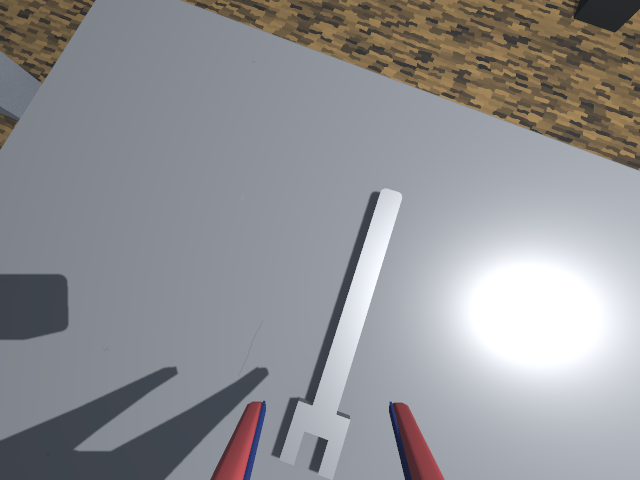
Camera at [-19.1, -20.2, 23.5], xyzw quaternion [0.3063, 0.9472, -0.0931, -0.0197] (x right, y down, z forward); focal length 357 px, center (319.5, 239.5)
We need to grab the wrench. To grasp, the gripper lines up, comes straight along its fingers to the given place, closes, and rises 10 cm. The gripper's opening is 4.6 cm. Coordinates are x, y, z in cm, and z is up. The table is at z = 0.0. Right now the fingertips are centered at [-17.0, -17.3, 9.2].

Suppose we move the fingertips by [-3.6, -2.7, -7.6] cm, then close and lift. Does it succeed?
No

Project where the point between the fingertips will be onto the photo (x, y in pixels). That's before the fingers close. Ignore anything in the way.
[349, 297]

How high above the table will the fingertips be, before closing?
1.6 cm
